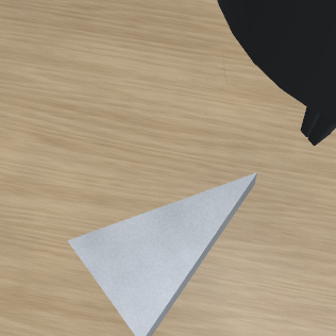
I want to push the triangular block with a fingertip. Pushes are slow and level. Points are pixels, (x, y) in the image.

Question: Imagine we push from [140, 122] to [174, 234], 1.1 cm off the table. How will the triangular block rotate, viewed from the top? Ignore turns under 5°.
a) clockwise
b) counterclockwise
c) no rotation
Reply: a
